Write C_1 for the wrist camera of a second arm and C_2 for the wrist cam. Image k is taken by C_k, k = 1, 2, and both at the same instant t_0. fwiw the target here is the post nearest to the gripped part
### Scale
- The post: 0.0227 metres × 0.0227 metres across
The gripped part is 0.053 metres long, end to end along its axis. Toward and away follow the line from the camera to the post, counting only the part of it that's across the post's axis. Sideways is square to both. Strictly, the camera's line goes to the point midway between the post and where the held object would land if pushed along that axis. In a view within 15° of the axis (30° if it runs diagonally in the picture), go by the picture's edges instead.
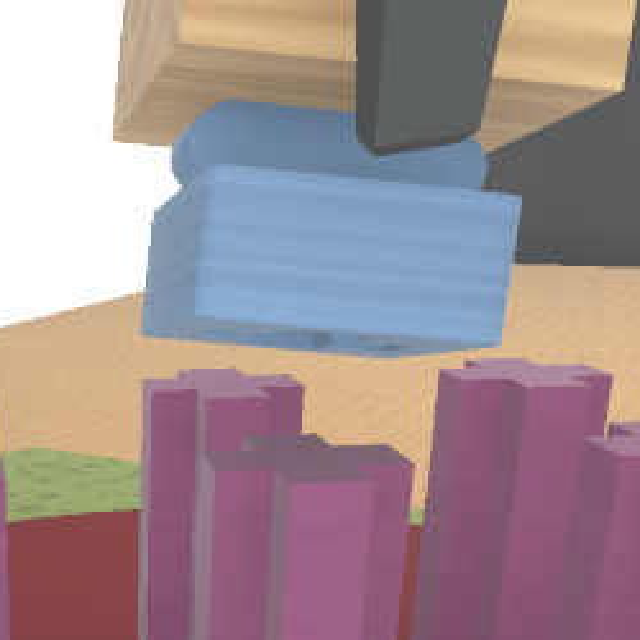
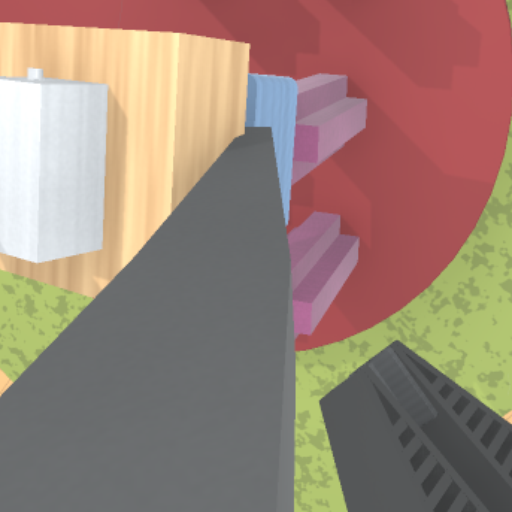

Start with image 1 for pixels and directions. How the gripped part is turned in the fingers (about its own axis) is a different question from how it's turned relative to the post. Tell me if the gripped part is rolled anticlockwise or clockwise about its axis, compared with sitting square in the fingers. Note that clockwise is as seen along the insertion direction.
Clockwise
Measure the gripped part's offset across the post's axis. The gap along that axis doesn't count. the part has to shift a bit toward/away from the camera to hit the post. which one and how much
toward, 5 mm
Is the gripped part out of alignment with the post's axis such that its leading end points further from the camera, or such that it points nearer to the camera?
Nearer
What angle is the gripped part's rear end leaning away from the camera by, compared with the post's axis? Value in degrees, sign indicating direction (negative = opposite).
13.7
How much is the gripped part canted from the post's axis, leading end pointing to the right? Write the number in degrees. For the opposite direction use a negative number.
-3.2
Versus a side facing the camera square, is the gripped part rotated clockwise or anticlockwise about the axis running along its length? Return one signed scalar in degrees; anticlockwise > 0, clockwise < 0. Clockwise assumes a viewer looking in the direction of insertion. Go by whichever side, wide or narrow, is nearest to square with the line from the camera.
16.9
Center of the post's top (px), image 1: (304, 457)
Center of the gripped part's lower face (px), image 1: (302, 340)
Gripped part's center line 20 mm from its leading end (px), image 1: (324, 162)
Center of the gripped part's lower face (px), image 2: (230, 146)
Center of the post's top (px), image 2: (273, 140)
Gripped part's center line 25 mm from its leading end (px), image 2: (148, 154)
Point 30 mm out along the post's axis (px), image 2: (216, 169)
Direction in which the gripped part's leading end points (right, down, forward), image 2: [0.41, -0.07, 0.91]
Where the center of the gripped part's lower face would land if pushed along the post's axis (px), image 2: (253, 135)
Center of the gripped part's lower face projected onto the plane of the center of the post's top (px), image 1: (295, 445)
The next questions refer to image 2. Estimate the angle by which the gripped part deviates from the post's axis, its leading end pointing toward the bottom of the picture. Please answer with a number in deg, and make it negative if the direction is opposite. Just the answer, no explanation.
12.1
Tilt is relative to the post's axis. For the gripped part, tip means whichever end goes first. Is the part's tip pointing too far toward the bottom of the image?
Yes
